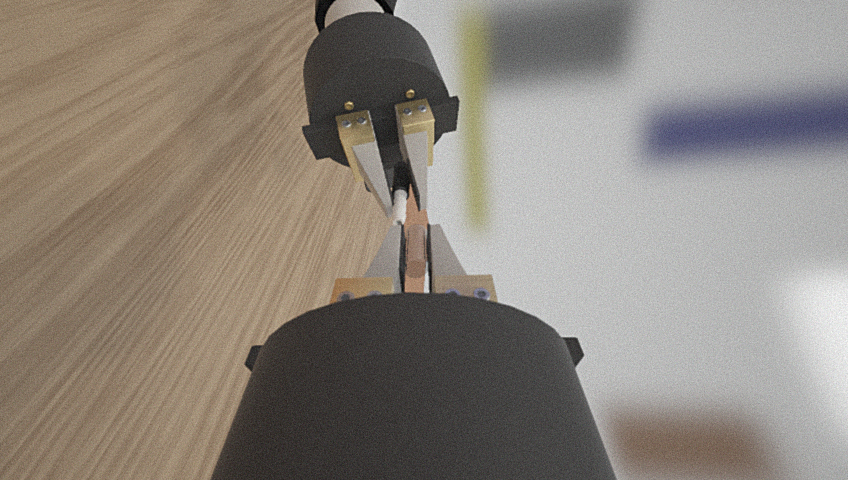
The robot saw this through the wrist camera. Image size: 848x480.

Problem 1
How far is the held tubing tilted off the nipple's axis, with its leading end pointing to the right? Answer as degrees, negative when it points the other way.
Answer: 1
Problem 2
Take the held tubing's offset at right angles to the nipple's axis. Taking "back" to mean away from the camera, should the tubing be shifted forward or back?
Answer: back
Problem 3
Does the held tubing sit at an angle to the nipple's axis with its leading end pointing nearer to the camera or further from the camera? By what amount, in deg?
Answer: 9° further
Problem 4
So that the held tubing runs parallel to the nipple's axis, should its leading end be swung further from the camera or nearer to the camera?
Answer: Nearer
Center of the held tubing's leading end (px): (416, 232)
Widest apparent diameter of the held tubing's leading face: 21 px
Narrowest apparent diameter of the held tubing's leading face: 18 px
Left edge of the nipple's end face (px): (392, 222)
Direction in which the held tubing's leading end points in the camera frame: [-0.01, -0.53, 0.85]
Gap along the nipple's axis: 12.1 mm
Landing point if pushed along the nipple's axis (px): (416, 216)
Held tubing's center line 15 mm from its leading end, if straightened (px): (416, 257)
